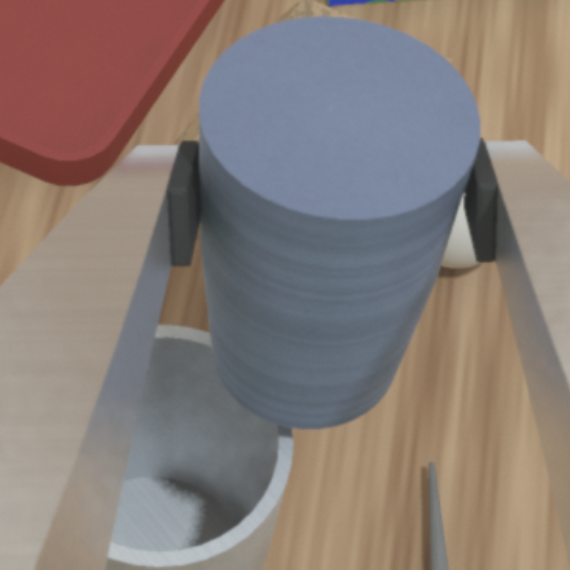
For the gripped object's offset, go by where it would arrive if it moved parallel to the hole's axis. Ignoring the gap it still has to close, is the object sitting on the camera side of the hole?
No
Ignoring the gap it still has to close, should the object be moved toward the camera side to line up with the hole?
Yes
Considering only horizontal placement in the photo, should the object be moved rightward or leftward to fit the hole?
It should be moved leftward.
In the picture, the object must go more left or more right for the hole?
More left
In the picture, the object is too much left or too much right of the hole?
Too much right
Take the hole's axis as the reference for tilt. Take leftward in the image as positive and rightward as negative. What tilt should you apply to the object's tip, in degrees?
3°
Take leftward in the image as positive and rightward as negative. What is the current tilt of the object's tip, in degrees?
-3°
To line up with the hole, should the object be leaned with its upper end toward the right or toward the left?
Its upper end should be leaned toward the right.
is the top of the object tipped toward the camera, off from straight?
no
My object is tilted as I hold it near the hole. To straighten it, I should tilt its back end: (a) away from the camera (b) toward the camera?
b
